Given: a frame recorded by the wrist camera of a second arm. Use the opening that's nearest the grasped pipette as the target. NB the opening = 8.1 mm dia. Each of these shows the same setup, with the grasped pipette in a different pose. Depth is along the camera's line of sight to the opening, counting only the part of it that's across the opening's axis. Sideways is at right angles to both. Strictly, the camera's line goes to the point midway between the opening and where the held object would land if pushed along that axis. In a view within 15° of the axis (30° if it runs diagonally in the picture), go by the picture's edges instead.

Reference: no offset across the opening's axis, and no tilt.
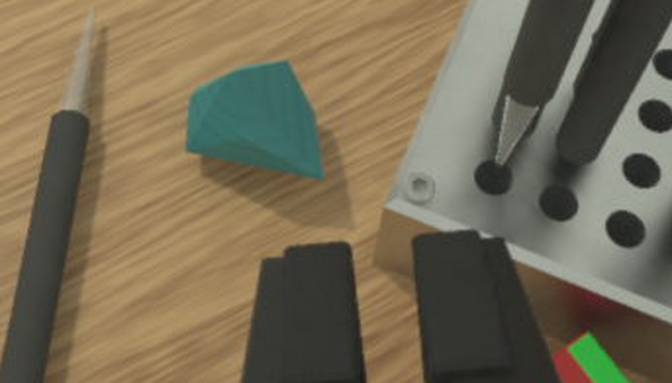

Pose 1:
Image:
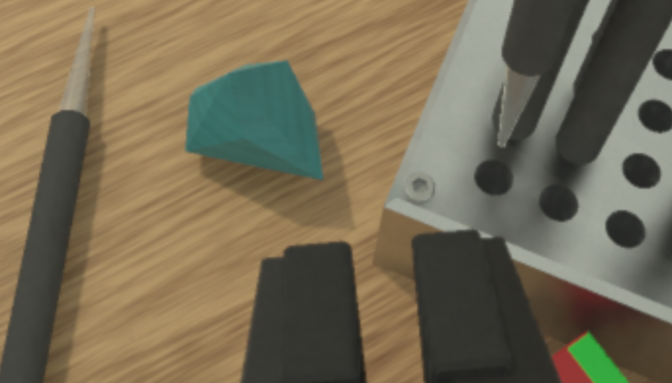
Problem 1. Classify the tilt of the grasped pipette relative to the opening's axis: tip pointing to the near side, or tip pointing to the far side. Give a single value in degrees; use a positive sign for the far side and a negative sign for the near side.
-2.6
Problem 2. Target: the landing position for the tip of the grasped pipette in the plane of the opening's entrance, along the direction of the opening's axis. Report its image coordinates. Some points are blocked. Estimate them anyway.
[492, 168]

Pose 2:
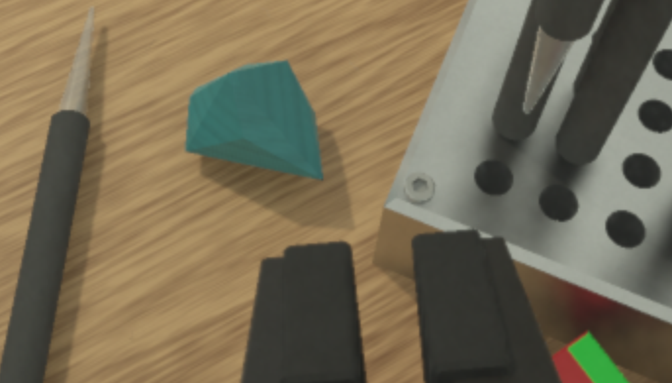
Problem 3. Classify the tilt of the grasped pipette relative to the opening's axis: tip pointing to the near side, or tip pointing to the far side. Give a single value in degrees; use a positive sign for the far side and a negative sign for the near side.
0.0
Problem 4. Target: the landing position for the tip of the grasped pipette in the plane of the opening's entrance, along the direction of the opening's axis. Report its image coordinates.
[500, 177]
